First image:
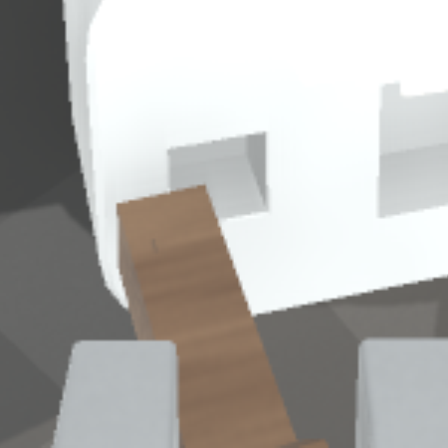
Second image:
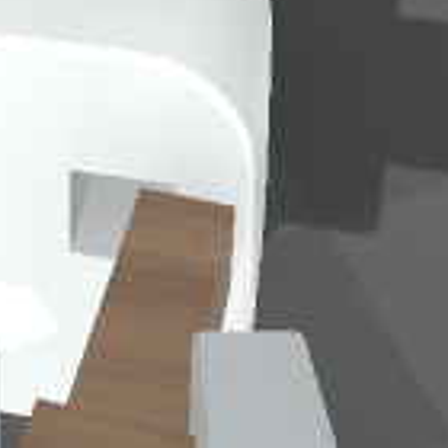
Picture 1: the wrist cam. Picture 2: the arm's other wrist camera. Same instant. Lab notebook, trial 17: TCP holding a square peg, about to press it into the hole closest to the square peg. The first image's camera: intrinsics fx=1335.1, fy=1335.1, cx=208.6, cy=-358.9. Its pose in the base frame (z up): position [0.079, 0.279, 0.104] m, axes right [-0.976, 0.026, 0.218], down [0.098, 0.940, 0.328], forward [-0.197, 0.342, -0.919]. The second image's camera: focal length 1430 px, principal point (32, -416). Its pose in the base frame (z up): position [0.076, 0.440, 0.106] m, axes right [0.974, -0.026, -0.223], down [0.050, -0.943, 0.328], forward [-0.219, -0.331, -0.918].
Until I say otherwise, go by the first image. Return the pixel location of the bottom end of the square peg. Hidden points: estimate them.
(161, 226)

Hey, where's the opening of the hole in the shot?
(218, 182)

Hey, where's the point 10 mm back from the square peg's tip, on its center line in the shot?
(195, 335)

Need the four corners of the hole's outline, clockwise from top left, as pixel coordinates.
(168, 150), (266, 133), (267, 212), (171, 231)

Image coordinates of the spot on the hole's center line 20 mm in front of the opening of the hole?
(285, 390)

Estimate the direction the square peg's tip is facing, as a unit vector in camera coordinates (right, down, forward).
[-0.28, -0.42, 0.86]

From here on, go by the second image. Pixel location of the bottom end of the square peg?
(185, 238)

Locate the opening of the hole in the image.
(121, 221)

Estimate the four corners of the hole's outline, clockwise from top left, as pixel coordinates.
(69, 171), (174, 186), (173, 270), (70, 254)

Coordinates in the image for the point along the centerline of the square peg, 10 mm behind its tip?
(158, 333)

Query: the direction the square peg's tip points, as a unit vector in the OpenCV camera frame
[0.28, -0.22, 0.93]

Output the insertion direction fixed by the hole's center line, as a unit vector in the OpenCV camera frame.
[0.22, -0.33, 0.92]

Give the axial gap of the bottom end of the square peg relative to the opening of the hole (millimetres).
2

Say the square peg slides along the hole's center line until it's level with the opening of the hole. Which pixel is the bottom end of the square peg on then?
(189, 217)

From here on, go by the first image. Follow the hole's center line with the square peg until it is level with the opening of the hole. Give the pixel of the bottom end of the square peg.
(156, 207)

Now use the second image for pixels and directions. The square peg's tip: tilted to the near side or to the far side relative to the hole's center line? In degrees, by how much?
6 degrees to the far side

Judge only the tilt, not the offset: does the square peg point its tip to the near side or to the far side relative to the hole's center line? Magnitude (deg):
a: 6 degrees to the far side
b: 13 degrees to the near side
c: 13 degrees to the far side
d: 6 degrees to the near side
a

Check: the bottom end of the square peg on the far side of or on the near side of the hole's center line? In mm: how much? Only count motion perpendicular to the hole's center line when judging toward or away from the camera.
2 mm to the near side

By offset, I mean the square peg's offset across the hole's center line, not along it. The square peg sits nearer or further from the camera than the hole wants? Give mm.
Nearer, 2 mm.

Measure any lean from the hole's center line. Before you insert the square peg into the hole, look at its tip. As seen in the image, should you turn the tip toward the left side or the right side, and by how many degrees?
The left side, 4 degrees

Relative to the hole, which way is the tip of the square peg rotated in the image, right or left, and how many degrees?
Right, 4 degrees

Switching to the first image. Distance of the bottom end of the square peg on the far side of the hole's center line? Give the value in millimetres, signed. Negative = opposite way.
0
